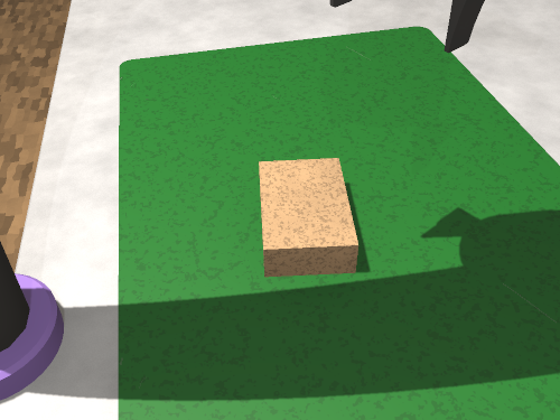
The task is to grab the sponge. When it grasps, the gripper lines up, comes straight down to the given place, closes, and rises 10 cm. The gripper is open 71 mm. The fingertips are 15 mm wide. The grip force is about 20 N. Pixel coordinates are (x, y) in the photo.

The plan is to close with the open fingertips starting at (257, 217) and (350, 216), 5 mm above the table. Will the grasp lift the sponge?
Yes
